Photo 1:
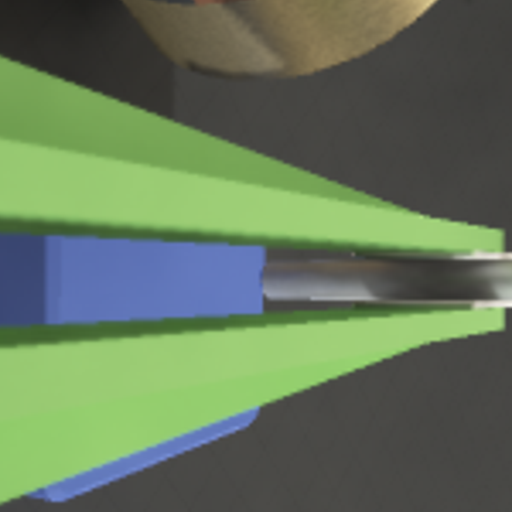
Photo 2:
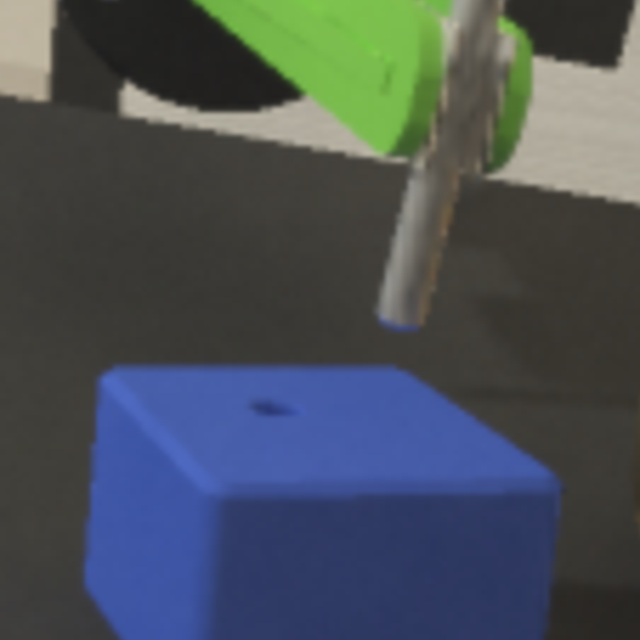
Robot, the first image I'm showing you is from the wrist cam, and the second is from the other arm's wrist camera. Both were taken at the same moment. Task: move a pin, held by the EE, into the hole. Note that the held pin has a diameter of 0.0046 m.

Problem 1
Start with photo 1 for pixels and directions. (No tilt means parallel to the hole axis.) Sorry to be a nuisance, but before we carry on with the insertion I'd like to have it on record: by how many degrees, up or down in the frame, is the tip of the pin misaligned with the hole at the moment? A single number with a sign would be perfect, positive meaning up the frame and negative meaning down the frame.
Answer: -7°
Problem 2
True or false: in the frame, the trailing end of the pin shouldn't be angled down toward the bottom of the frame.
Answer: False
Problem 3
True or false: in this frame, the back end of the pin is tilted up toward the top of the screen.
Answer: True
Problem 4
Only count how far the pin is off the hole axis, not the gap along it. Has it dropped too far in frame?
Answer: No
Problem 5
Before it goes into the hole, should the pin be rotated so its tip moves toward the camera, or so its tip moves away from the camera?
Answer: It should be rotated so its tip moves away from the camera.
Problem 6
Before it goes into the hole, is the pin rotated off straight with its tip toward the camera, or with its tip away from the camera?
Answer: It's rotated with its tip toward the camera.
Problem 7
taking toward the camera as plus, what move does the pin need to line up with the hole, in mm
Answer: +5.2 mm
